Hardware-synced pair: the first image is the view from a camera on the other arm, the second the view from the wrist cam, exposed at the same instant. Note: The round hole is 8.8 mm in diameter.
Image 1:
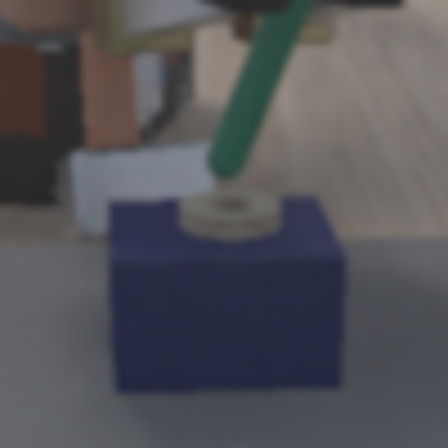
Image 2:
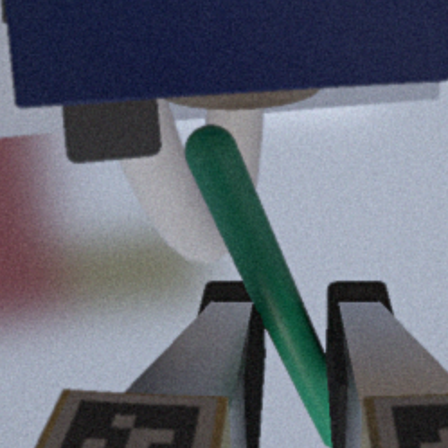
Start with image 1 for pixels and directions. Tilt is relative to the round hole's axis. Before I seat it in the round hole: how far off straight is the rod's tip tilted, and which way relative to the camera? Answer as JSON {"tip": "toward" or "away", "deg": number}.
{"tip": "away", "deg": 6}
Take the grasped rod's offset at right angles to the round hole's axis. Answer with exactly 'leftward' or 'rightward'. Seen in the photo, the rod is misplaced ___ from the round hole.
leftward
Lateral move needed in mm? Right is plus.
2.2 mm
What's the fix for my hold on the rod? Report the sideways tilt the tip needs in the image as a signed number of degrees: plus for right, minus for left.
20°
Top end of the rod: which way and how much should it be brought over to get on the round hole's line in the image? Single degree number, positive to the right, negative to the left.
-20°
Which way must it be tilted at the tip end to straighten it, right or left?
right
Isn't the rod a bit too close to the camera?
Yes
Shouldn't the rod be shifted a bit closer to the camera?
No
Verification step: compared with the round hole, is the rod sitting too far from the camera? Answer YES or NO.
NO
